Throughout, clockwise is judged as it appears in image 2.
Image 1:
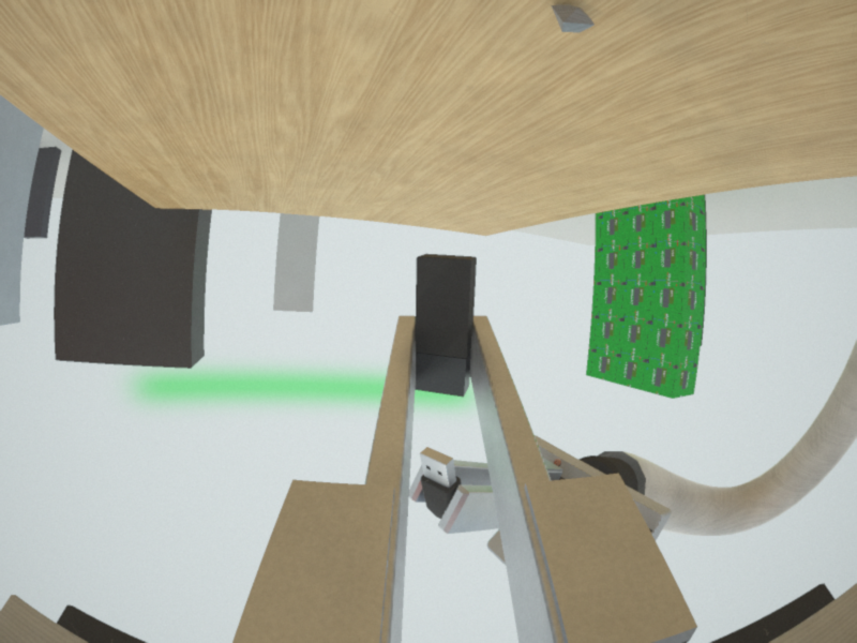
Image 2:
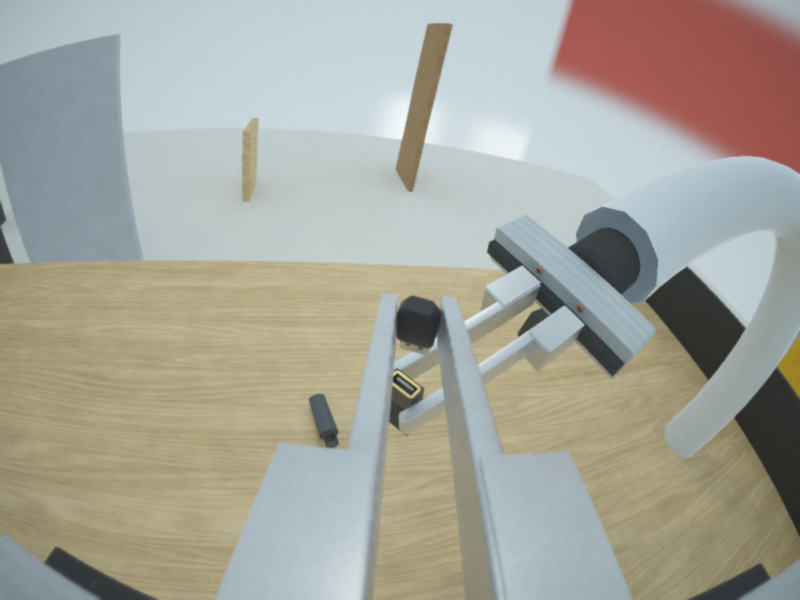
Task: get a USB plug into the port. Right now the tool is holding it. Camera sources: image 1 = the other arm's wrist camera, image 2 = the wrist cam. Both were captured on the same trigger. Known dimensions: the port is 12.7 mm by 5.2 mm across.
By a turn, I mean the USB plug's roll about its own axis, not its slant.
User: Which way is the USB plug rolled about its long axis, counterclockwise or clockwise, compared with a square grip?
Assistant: Clockwise

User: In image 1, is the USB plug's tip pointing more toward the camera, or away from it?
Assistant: Toward
